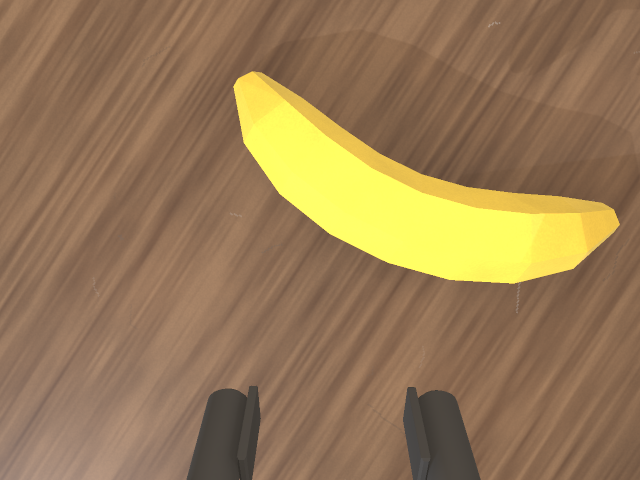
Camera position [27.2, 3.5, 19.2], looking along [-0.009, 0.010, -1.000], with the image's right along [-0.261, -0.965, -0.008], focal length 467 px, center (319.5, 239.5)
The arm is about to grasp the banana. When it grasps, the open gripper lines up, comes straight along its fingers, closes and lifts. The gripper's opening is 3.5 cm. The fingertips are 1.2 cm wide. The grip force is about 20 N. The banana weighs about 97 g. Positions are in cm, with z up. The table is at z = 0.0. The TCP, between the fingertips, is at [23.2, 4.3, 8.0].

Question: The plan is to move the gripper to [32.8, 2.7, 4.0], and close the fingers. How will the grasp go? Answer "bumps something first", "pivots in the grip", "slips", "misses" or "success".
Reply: misses
